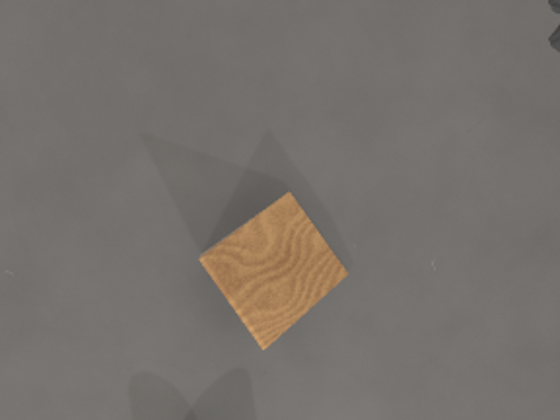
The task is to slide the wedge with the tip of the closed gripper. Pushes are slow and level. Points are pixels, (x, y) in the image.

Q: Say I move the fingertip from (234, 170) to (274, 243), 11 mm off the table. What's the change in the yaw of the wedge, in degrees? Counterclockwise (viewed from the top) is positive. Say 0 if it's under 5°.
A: -26
